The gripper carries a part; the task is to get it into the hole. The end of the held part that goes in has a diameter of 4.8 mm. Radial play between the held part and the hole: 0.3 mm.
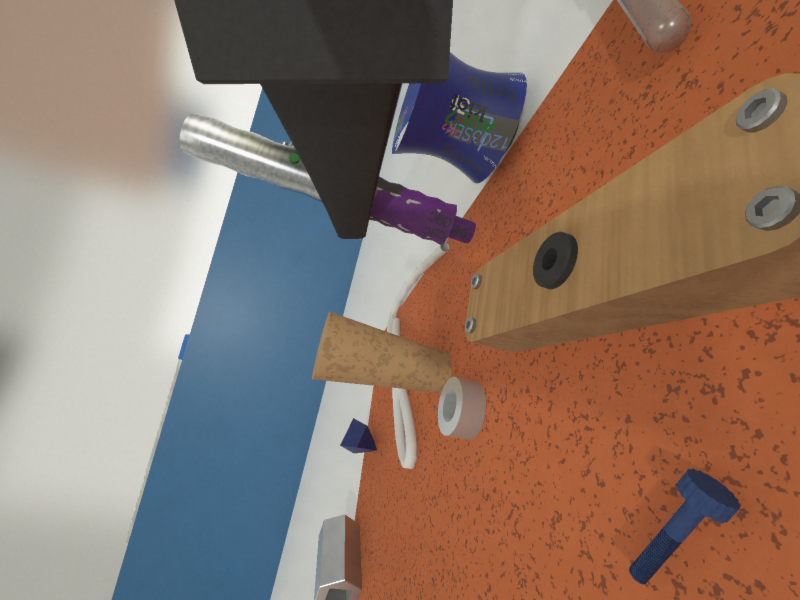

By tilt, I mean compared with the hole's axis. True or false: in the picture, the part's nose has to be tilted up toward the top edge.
True

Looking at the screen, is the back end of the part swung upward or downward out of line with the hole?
upward

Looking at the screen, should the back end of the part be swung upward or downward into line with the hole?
downward

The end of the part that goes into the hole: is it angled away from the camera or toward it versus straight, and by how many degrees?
Toward the camera, 5°

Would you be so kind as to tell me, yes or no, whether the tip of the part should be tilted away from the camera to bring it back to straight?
Yes

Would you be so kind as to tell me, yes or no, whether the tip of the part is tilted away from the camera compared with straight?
No

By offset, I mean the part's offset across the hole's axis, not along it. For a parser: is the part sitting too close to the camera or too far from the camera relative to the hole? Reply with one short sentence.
It is too close to the camera.
